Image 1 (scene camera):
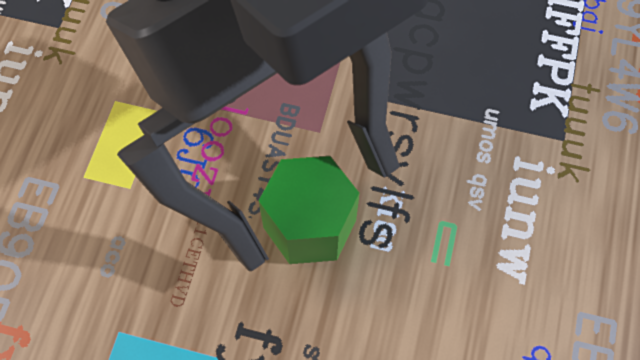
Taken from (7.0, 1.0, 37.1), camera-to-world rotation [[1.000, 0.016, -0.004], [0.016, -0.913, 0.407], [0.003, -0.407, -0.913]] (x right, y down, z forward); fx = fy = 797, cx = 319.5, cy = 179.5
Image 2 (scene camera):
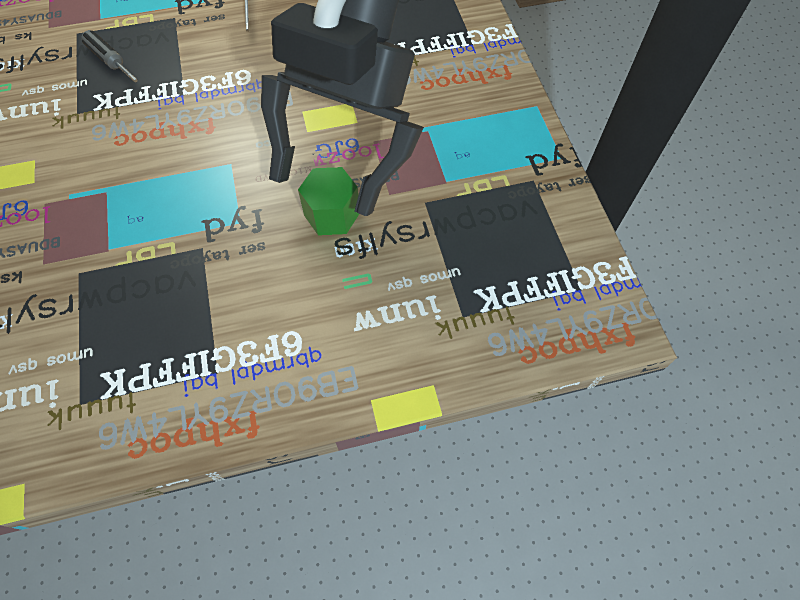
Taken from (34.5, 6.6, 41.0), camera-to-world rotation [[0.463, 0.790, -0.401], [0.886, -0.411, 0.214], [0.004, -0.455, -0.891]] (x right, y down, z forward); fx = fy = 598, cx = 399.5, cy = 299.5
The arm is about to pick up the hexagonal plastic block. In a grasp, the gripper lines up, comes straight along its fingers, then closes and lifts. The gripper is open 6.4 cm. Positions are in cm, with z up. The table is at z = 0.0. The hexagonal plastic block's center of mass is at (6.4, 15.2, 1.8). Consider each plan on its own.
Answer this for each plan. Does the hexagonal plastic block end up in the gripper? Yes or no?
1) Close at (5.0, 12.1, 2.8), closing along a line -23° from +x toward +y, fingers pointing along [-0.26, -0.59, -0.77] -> No
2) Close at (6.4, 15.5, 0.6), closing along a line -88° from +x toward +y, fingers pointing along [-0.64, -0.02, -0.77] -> Yes
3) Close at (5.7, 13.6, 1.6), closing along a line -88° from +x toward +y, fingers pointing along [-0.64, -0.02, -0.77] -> No
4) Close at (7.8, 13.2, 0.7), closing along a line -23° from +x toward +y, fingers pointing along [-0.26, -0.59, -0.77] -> No
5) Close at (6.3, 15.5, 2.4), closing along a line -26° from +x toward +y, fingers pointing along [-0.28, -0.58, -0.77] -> Yes
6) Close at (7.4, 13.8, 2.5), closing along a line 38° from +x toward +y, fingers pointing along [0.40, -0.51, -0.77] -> Yes
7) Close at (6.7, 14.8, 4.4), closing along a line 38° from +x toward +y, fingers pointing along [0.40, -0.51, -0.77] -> No
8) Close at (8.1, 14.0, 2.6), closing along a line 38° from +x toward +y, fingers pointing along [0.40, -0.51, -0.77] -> Yes
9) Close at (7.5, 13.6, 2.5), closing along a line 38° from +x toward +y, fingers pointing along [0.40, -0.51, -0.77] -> Yes
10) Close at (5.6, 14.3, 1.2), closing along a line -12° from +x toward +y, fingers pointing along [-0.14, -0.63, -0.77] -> Yes
